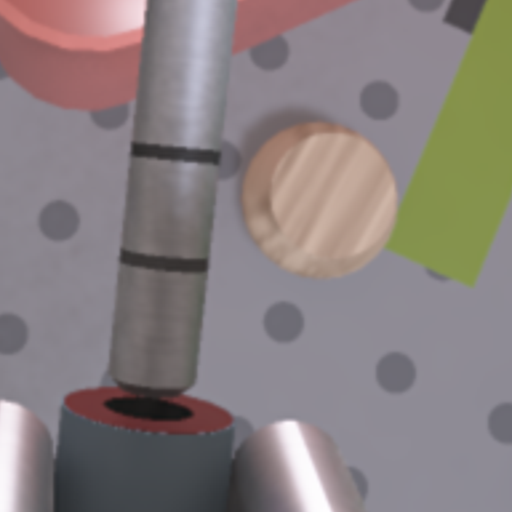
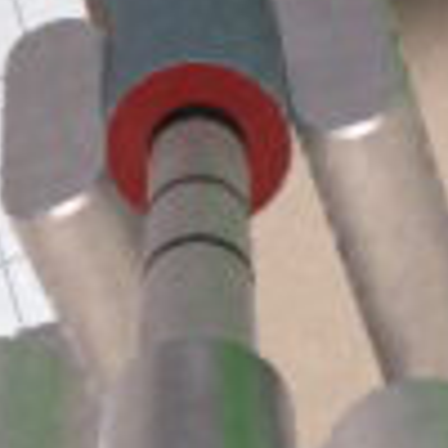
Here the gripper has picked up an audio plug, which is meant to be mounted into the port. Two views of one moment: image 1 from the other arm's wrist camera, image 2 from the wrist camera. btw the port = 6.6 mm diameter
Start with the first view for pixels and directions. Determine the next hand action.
It's lined up and straight, so guide it straight in.
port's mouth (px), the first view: [148, 409]
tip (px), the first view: [150, 390]
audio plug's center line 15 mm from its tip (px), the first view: [172, 181]
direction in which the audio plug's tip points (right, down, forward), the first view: [-0.10, 0.99, 0.07]
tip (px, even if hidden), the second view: [197, 158]
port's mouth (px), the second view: [197, 148]
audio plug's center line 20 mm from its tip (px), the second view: [198, 316]
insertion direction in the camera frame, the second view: [0.02, -0.35, 0.94]
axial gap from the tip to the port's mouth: 1.4 mm
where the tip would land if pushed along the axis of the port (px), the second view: [197, 148]
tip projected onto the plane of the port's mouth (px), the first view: [148, 409]

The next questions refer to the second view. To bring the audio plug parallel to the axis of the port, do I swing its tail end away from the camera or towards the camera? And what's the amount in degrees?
0.0°

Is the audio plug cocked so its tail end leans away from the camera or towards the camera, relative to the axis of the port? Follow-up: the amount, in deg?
0.0°
